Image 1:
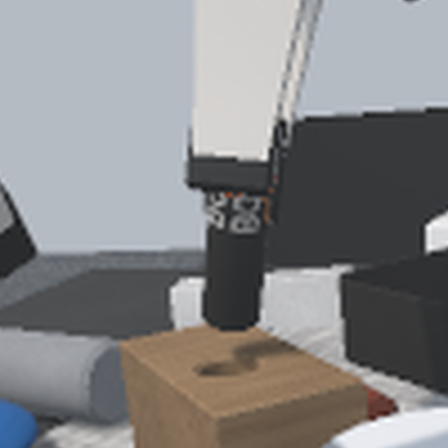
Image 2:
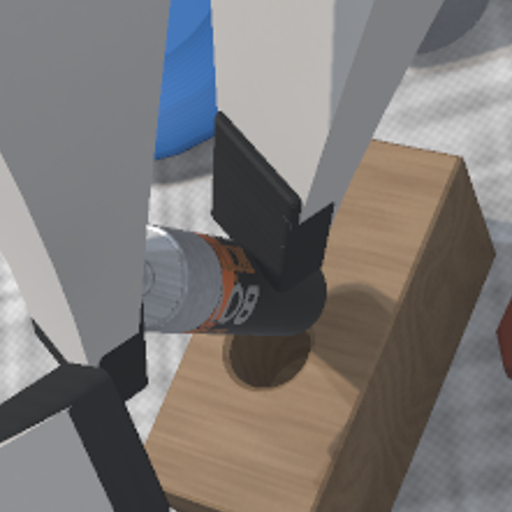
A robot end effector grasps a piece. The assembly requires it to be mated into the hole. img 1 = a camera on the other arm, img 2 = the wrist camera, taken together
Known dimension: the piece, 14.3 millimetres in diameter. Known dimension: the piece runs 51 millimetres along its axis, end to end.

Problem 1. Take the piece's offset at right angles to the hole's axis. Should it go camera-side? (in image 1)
Yes.
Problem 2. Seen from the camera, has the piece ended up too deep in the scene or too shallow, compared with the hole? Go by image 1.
Too deep
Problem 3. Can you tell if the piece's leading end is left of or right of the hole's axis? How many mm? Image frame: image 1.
Right, 2 mm
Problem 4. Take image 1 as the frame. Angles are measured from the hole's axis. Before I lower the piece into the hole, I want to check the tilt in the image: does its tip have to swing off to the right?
Yes
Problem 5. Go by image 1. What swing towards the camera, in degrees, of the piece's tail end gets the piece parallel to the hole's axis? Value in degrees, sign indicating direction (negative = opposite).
-21
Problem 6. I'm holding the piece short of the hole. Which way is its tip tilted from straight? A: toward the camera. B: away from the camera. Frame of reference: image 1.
B
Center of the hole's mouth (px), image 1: [228, 365]
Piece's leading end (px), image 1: [230, 316]
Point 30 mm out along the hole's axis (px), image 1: [214, 241]
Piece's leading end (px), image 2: [287, 293]
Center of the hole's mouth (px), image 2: [267, 346]
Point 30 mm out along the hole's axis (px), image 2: [206, 270]
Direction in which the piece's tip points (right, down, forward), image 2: [0.45, -0.12, 0.88]
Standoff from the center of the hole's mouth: 10 mm
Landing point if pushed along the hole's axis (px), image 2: [305, 317]
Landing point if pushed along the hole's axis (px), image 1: [235, 355]
